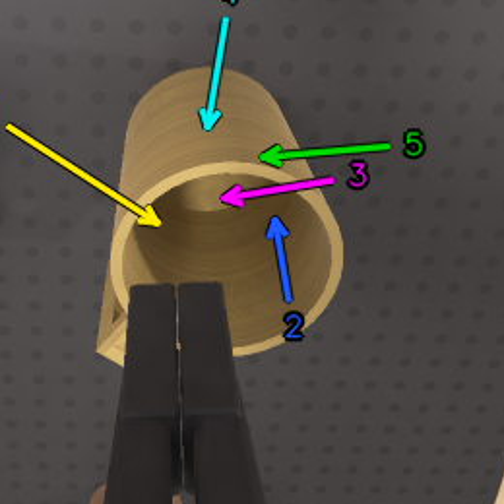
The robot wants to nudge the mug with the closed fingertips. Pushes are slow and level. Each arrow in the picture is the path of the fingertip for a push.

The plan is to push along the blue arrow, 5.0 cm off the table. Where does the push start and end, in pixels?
From (288, 299) to (275, 219)

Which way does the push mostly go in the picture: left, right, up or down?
up

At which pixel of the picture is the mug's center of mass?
(203, 197)

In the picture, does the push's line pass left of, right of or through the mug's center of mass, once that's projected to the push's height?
Right of it

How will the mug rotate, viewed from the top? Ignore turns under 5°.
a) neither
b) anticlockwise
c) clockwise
b
